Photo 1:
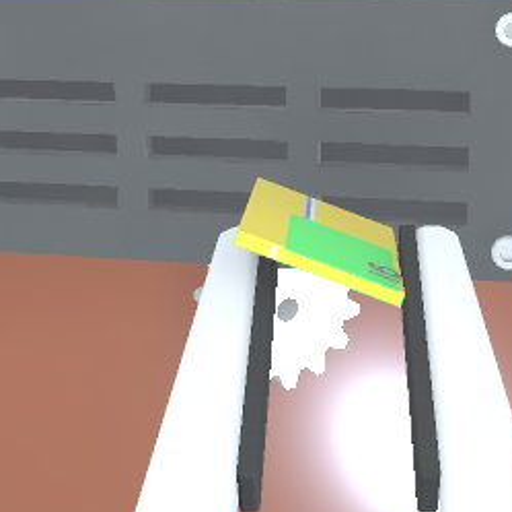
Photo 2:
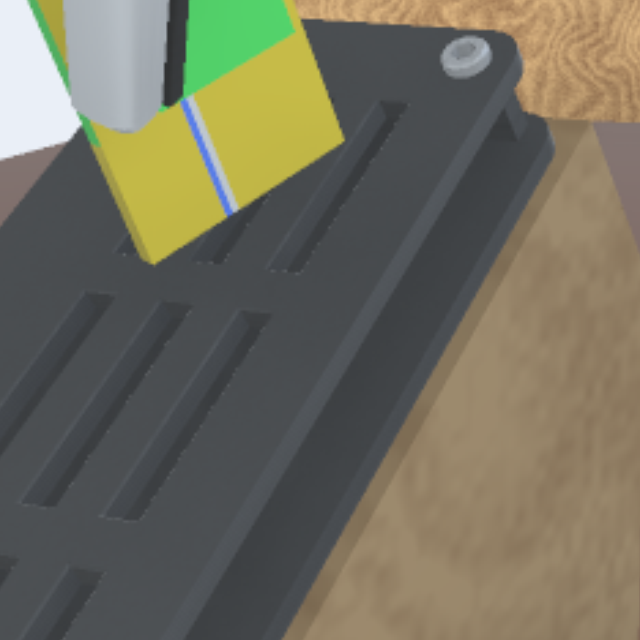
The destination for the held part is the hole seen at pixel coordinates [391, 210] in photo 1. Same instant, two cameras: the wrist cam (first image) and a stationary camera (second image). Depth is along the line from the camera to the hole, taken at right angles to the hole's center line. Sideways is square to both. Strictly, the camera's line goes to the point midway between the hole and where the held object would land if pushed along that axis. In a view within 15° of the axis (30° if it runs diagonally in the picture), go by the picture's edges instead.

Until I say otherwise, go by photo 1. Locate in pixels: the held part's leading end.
(323, 208)

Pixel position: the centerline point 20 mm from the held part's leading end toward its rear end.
(320, 243)

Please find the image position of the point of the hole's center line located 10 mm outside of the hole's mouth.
(384, 229)

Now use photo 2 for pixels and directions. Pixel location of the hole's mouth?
(340, 181)

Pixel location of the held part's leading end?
(246, 199)

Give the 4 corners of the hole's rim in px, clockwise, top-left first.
(378, 99), (408, 101), (298, 271), (266, 267)

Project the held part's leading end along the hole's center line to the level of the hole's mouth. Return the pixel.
(274, 251)

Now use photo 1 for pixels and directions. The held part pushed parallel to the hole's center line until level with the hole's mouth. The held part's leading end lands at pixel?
(331, 194)

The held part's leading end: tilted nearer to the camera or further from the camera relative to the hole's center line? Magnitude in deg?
7 deg further

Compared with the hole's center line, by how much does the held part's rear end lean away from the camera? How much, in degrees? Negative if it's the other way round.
-7

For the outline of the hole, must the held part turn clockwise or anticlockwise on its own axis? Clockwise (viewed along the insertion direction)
anticlockwise

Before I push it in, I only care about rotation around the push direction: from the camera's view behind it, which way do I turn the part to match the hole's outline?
Counterclockwise

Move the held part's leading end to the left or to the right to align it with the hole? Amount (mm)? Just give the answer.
11 mm right

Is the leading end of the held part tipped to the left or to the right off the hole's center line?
left

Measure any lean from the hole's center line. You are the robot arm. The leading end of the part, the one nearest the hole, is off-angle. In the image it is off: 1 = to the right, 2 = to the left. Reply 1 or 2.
2

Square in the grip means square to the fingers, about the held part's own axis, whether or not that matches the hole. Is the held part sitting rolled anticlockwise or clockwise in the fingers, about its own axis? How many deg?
21 deg clockwise

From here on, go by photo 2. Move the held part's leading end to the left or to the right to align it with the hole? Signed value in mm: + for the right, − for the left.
9
